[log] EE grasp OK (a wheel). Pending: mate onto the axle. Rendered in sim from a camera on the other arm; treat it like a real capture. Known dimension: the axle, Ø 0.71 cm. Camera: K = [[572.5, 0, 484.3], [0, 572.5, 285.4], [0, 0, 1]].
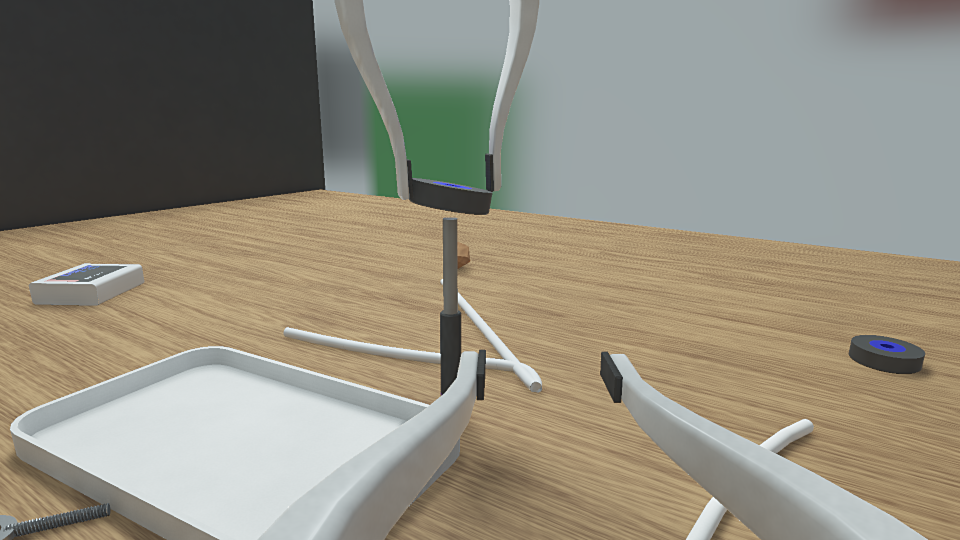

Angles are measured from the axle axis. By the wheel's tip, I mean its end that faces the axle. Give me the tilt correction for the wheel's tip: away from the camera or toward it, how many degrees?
Away from the camera, 4°

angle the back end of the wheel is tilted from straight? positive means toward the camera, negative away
-4°

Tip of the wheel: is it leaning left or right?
Left.
